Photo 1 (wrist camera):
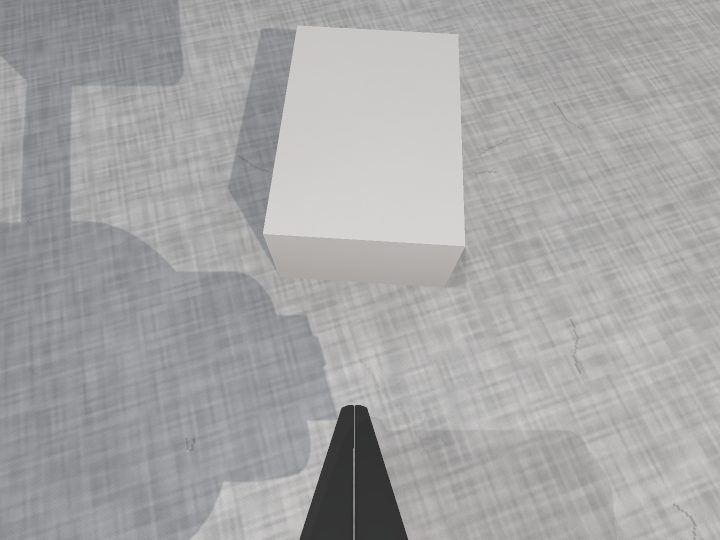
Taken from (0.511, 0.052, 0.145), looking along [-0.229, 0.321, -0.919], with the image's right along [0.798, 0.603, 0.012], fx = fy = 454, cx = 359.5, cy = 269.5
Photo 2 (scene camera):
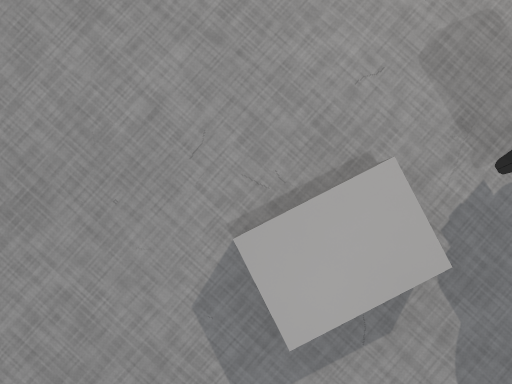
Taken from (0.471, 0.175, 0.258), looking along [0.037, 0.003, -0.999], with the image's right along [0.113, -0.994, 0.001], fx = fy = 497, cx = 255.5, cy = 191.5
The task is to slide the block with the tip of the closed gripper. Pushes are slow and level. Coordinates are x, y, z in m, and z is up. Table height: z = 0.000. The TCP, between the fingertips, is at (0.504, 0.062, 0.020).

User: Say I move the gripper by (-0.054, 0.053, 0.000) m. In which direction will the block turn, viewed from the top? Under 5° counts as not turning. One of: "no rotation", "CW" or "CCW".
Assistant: CW

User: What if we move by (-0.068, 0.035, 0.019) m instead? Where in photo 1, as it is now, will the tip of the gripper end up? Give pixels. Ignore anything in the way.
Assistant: (238, 150)
